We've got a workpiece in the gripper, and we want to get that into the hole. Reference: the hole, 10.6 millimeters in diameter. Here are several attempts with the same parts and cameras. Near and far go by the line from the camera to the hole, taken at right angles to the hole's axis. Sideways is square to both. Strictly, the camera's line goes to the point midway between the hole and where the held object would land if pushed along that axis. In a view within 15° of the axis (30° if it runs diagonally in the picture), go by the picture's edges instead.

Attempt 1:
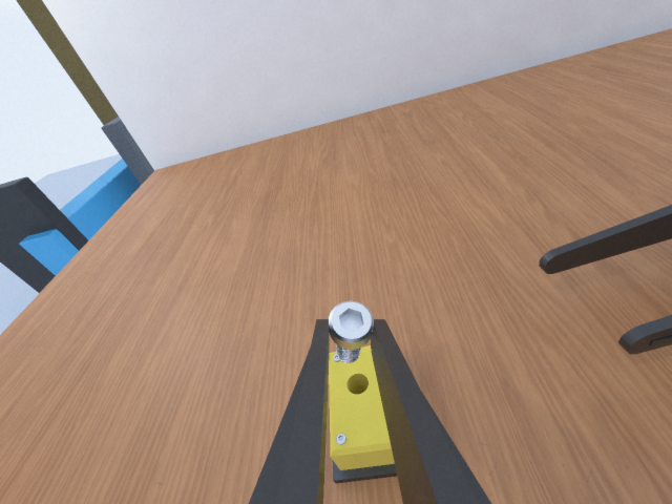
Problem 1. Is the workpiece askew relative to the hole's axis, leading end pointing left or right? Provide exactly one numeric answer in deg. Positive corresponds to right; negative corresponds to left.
-9
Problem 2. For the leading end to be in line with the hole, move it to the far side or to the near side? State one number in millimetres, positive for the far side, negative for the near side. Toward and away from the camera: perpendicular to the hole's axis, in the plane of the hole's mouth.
+1
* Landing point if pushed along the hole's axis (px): (360, 383)

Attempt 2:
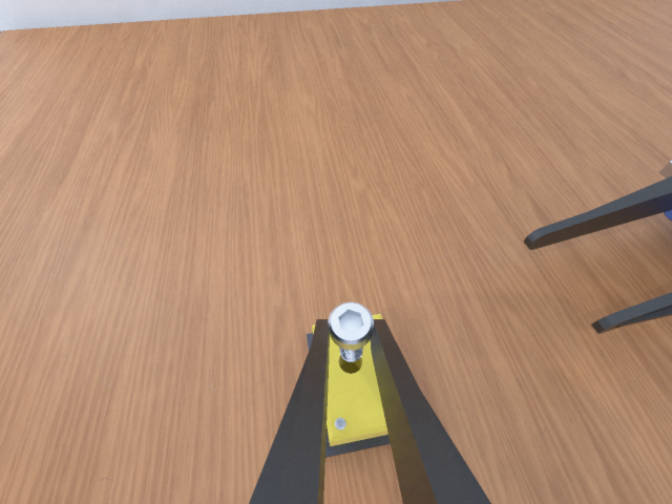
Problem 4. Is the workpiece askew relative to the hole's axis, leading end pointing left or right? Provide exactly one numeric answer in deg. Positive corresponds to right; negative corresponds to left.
+2
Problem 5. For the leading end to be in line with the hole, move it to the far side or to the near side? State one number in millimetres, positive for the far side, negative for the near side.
-2
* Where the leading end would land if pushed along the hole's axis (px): (350, 358)

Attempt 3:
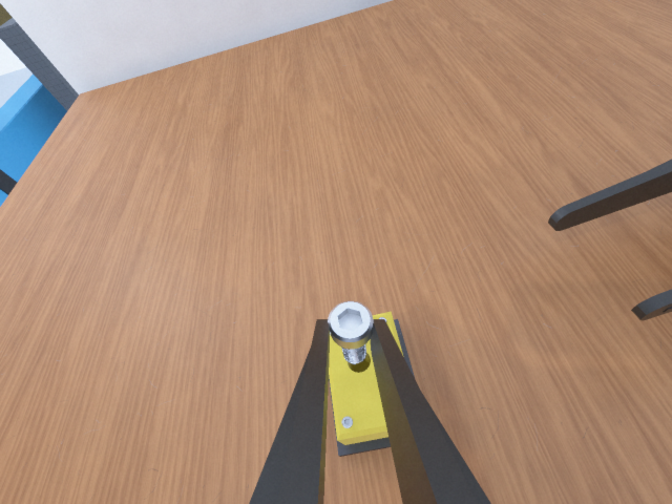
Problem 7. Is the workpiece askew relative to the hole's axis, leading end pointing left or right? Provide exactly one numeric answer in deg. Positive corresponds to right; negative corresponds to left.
-5
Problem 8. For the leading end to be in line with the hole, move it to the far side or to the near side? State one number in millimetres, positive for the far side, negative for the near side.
0
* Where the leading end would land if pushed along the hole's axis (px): (358, 360)

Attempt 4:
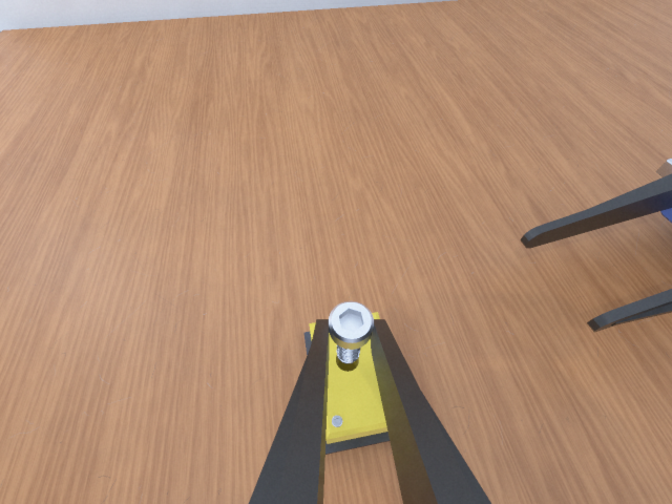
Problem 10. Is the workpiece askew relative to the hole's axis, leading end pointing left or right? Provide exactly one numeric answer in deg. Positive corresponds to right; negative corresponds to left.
0
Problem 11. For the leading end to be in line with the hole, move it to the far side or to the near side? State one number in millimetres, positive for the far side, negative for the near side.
0
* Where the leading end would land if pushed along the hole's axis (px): (347, 359)

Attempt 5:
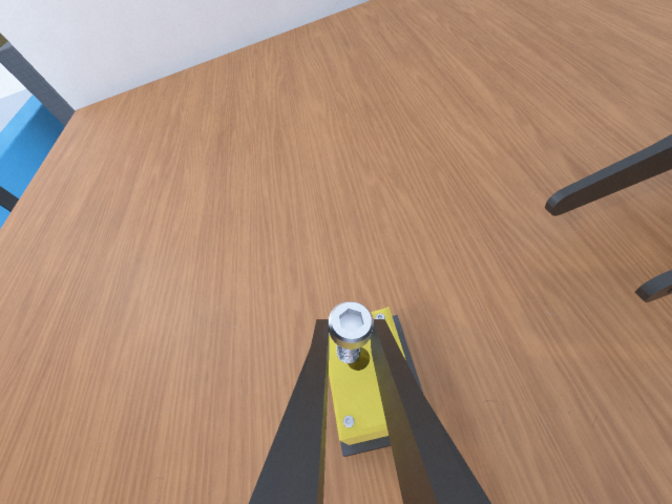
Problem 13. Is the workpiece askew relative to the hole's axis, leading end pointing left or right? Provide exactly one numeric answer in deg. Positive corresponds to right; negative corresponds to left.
-12
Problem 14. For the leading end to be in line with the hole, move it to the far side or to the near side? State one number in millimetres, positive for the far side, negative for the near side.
-2
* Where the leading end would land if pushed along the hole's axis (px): (352, 358)

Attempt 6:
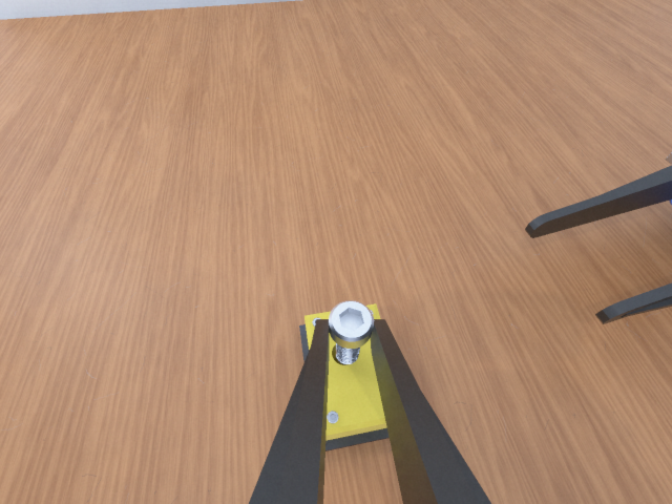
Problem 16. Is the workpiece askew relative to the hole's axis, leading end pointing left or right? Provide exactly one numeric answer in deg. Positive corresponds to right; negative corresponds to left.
-1
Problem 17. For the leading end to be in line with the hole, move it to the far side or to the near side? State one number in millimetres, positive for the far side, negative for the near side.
+1
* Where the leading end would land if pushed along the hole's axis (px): (347, 354)

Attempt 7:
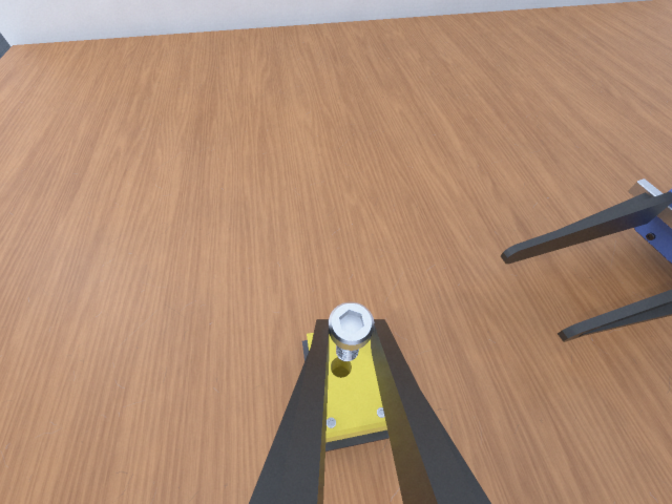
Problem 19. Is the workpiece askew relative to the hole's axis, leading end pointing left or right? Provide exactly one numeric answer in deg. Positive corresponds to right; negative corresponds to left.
-1
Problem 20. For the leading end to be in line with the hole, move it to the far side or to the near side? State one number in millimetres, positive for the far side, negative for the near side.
+1
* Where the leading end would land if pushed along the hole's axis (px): (345, 368)

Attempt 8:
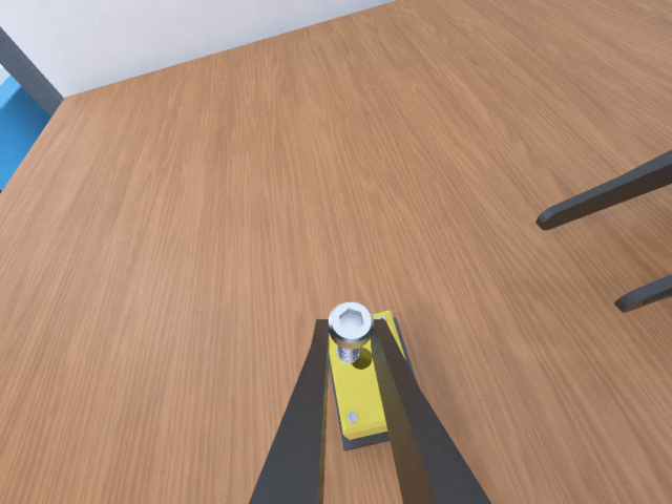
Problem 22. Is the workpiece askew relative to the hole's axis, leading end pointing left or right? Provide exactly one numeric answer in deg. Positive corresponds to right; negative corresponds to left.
-10
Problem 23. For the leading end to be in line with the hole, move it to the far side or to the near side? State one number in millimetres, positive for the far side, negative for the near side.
+1
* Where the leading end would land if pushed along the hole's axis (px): (353, 363)
